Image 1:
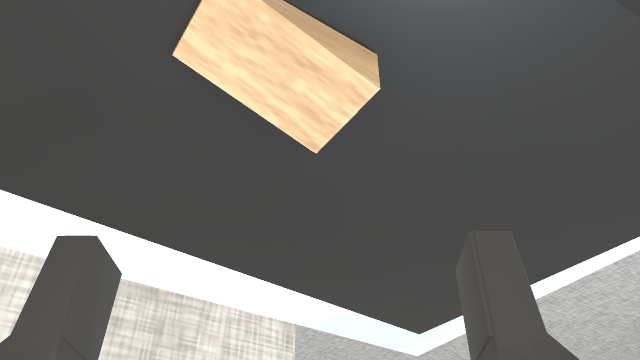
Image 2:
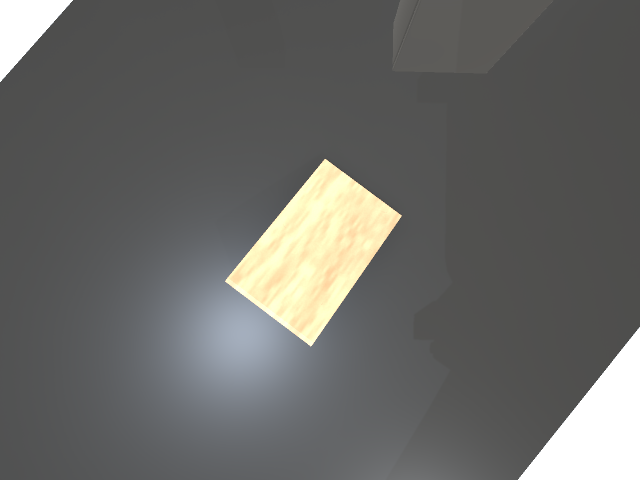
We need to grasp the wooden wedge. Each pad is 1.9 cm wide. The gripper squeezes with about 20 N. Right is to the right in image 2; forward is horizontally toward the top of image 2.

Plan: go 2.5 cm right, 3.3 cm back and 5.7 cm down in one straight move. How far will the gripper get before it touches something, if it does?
All the way
